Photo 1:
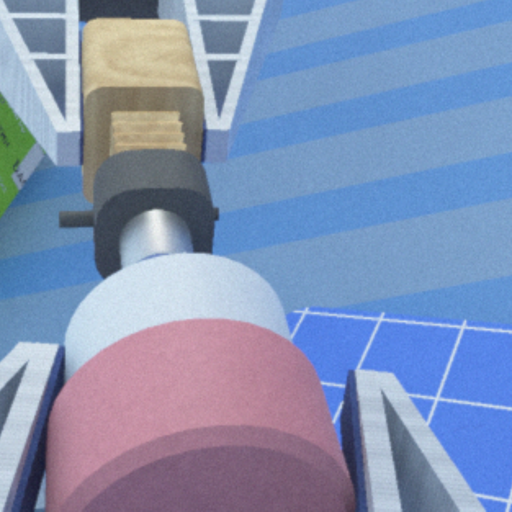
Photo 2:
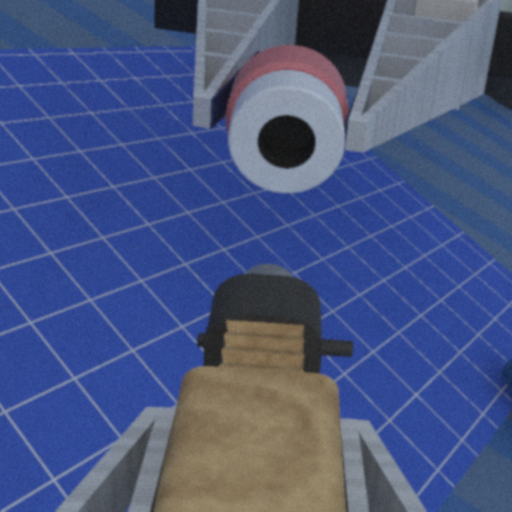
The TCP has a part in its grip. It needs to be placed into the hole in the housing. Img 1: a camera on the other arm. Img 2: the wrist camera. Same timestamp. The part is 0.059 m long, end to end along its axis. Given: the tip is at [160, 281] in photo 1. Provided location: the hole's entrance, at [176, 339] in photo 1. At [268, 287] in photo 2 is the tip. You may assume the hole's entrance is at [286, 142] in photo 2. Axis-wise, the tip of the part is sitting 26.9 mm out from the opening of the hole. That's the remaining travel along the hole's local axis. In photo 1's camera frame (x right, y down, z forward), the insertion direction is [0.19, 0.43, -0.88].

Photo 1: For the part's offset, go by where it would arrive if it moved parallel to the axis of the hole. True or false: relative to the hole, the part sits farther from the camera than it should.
True

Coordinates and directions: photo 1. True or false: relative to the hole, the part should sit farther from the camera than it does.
False

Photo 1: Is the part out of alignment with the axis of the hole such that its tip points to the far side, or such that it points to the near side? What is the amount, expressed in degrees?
0°
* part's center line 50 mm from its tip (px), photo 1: [136, 96]
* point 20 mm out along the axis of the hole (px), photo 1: [160, 221]
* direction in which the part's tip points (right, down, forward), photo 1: [0.19, 0.43, -0.88]
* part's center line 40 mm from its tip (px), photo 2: [252, 484]
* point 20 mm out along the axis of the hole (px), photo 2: [284, 189]
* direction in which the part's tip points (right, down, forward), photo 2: [-0.01, -0.40, 0.92]
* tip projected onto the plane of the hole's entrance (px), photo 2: [274, 210]
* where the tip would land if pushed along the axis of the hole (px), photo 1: [181, 444]
